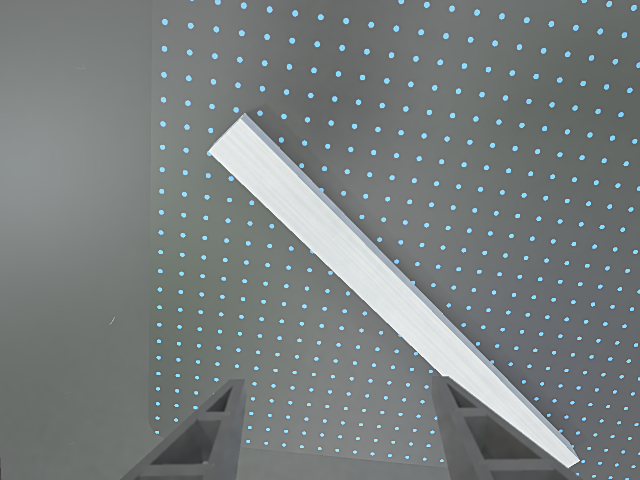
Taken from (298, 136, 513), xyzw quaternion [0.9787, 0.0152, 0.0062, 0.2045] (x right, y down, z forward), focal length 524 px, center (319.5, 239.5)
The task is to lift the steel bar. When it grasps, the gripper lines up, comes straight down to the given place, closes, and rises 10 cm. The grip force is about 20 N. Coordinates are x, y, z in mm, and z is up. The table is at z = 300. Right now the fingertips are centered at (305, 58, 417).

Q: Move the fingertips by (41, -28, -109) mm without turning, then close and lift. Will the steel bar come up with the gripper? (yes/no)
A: no
